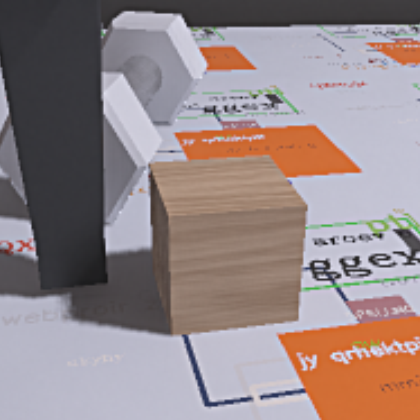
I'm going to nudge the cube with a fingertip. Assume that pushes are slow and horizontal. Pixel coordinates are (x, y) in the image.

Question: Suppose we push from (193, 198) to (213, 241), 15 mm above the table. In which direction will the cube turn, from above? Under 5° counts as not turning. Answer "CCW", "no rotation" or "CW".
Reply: no rotation
